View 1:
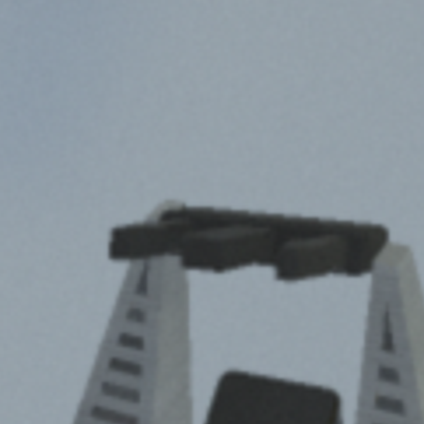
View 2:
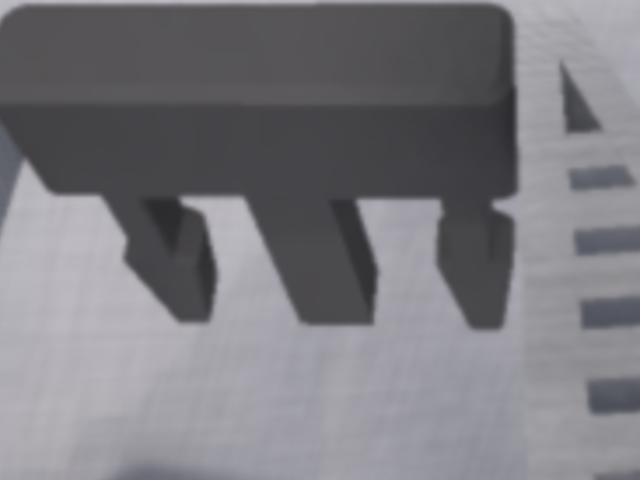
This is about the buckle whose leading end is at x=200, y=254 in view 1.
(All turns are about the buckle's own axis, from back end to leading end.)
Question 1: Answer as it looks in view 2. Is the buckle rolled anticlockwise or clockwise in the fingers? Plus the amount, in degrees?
5.0° clockwise
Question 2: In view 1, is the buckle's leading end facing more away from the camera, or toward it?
Toward
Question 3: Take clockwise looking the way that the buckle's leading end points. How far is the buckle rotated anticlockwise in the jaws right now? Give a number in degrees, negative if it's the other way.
-5.0
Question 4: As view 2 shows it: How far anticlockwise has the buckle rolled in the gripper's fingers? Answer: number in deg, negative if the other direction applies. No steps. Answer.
-5.0
